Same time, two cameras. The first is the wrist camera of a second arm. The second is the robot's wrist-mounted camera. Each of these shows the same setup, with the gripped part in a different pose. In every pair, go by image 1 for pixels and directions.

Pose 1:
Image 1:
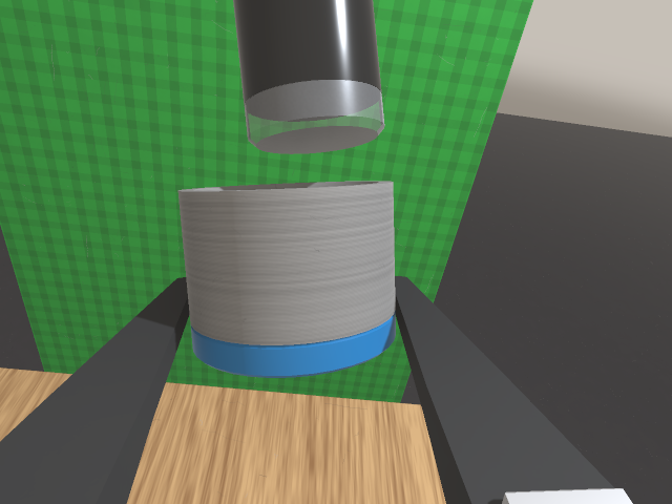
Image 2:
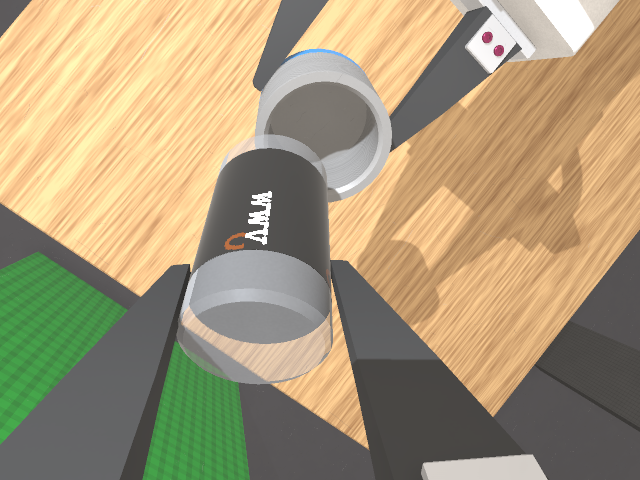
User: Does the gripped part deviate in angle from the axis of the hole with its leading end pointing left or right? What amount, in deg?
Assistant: right, 3°

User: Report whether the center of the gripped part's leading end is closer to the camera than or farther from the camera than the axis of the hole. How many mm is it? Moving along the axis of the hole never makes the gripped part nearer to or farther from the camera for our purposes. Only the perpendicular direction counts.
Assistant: farther, 19 mm

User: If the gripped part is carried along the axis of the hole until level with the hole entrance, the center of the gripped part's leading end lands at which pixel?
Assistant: (319, 182)

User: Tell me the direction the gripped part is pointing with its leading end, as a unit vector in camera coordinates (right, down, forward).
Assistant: [0.10, 0.99, 0.03]

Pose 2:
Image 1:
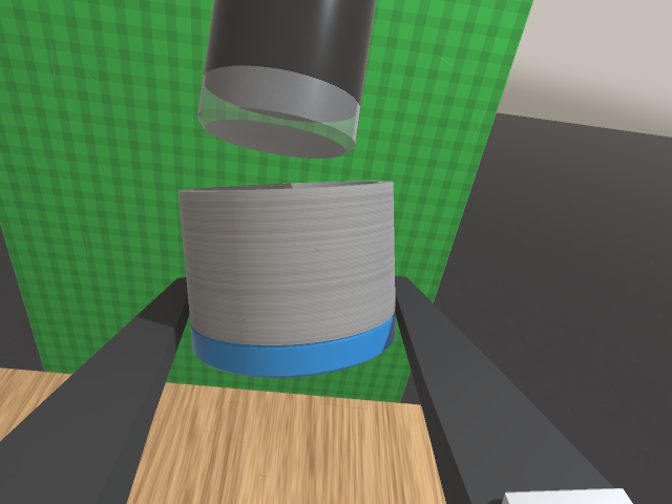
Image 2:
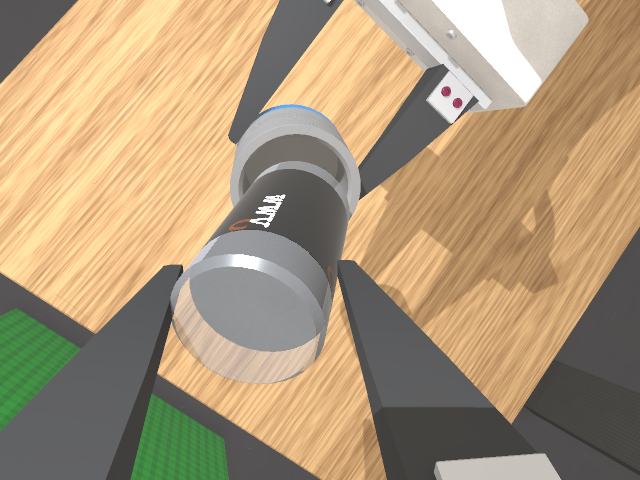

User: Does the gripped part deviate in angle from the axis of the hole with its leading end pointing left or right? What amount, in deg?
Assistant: left, 11°

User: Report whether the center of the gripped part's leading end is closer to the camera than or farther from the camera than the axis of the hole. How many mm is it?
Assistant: farther, 2 mm

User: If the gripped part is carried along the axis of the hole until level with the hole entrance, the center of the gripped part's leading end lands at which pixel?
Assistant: (279, 185)

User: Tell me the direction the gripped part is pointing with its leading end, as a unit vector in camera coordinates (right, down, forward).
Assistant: [-0.14, 0.99, 0.00]
